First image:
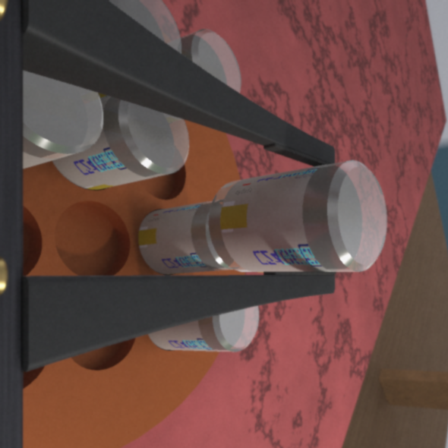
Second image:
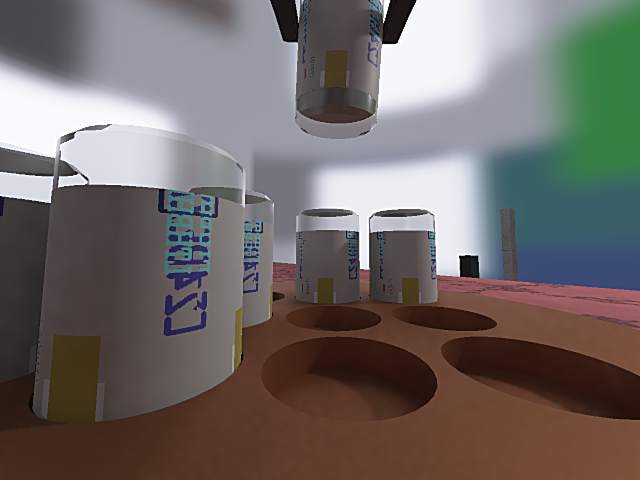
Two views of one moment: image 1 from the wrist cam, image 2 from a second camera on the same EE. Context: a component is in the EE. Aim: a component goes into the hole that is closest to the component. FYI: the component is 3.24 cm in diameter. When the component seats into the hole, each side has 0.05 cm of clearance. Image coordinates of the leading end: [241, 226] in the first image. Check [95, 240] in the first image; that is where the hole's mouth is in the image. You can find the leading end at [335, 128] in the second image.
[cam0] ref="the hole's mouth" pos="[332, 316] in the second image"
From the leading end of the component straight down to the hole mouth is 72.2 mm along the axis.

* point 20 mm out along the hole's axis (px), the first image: [127, 236]
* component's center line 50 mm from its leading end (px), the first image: [361, 216]
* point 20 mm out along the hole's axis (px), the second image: [332, 259]
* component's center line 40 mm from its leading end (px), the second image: [340, 23]
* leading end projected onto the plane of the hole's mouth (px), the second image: [335, 312]
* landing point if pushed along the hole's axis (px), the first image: [108, 244]

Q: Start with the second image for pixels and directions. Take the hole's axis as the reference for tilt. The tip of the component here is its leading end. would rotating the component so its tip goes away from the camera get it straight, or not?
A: no

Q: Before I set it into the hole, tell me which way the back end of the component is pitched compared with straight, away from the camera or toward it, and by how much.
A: Toward the camera by 8°

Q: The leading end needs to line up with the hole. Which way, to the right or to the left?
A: left

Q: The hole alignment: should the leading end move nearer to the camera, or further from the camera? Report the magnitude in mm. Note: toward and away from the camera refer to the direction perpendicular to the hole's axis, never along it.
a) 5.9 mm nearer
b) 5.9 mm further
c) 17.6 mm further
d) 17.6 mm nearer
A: a

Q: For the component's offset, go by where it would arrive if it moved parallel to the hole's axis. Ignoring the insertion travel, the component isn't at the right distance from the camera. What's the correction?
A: Bring it closer to the camera.

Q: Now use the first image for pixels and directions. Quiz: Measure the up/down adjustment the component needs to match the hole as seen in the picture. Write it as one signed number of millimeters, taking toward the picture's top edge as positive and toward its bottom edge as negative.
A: +2.2 mm

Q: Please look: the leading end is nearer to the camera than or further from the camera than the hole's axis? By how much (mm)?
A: further, 5.5 mm

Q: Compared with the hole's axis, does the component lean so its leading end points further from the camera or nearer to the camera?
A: further

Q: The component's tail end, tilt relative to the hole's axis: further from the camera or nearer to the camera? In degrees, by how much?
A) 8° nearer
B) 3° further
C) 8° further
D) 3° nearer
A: A
